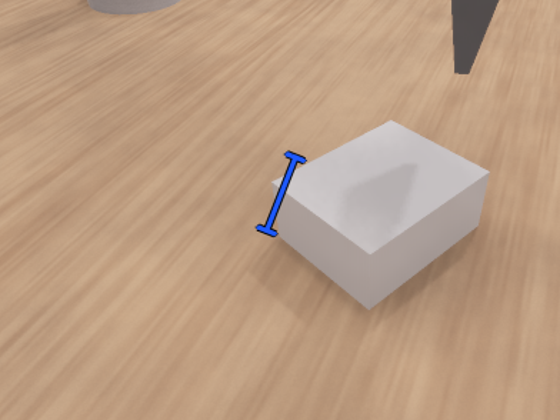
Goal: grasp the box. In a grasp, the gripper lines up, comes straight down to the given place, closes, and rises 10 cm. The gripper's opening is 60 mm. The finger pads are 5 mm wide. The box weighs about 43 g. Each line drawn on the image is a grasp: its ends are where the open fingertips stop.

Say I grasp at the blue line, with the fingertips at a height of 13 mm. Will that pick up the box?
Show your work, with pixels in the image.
Open fingertips: [266, 230] and [295, 157]
Way in: clear.
The fingers overlap it by 21 mm from their tips.
They only catch its edge, so the first finger pushes it aside.
Answer: No.
